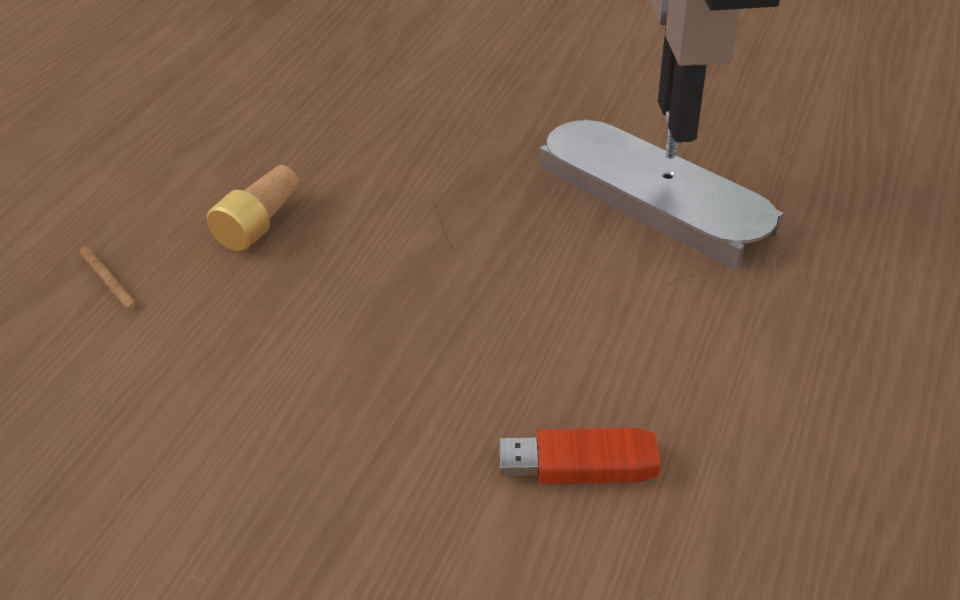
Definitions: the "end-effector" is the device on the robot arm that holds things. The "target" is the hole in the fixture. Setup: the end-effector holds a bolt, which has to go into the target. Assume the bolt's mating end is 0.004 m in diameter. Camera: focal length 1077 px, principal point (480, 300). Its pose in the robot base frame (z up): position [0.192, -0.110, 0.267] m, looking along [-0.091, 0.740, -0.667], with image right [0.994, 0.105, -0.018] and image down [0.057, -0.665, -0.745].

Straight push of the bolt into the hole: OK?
Yes. It's lined up and straight, so push it straight in.
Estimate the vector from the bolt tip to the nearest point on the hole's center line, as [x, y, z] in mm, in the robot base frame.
[0.0, 0.0, 0.0]
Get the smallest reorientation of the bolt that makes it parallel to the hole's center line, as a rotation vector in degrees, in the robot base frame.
[0, 0, 0]
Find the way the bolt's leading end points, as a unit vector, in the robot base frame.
[0.00, 0.00, -1.00]
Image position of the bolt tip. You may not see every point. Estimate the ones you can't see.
(670, 156)
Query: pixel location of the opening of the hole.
(668, 174)
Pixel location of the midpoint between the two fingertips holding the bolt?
(676, 123)
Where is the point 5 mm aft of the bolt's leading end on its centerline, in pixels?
(671, 145)
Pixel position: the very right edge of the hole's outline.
(673, 175)
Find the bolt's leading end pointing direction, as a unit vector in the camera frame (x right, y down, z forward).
[0.02, 0.74, 0.67]
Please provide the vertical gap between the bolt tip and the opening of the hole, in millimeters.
9.0
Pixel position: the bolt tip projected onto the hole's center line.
(670, 156)
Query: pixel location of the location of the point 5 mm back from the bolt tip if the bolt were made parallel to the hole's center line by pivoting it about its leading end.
(671, 145)
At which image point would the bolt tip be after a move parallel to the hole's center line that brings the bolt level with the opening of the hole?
(668, 174)
